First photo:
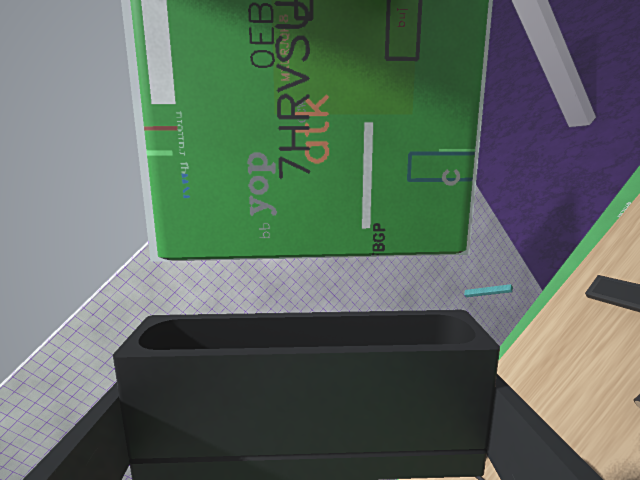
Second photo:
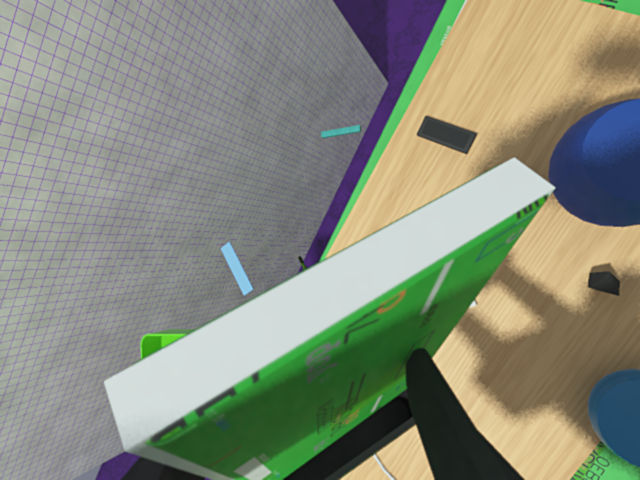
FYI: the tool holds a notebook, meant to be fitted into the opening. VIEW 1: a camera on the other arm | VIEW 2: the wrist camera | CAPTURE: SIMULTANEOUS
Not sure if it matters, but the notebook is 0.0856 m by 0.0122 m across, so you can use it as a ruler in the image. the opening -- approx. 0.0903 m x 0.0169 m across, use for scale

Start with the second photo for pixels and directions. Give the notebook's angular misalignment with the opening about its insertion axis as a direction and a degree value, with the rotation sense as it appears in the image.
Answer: anticlockwise 2 deg
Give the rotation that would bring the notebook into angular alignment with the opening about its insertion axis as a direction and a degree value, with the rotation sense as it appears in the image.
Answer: clockwise 2 deg
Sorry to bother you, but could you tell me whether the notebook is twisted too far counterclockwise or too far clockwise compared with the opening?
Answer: Counterclockwise
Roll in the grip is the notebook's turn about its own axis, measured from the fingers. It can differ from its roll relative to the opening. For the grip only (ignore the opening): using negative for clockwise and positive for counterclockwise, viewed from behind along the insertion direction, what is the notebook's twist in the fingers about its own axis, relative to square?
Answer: 31°
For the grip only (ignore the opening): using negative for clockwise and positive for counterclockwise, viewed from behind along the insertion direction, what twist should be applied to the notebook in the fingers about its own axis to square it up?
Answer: -31°
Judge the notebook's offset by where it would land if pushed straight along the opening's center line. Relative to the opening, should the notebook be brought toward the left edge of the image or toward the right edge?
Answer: It should be brought toward the right edge.
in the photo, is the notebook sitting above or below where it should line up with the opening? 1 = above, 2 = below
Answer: 1
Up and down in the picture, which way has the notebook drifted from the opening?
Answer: Up
